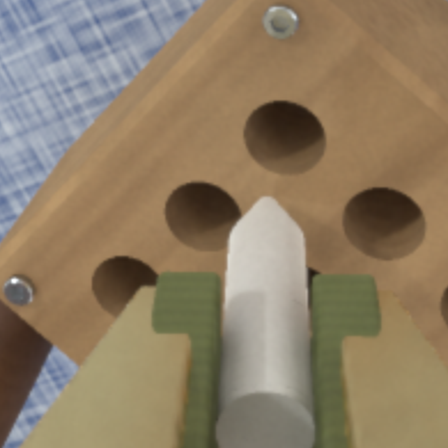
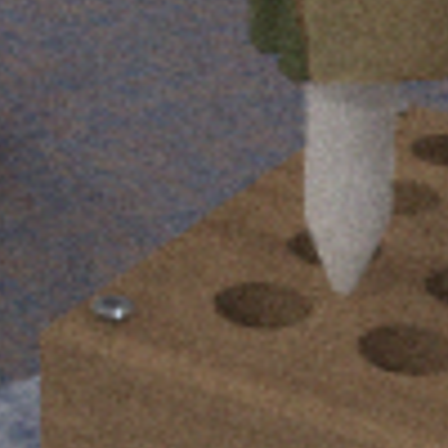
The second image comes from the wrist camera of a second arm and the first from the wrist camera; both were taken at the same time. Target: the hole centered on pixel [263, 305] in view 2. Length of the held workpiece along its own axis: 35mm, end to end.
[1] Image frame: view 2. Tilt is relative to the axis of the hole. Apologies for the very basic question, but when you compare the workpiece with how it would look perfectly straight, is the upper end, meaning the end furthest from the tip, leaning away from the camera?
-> Yes
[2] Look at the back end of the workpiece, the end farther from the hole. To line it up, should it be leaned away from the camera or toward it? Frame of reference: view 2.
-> Toward it
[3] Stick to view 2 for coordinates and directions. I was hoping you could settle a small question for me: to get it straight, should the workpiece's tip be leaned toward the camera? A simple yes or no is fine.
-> No
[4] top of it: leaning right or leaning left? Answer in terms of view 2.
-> left
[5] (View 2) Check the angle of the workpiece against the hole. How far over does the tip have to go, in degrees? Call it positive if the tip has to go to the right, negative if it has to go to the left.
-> -3°
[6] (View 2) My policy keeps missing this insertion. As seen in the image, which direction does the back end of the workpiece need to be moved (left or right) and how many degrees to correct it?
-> Right, 3 degrees
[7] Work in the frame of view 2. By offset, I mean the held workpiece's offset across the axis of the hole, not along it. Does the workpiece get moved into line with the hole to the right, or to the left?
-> left
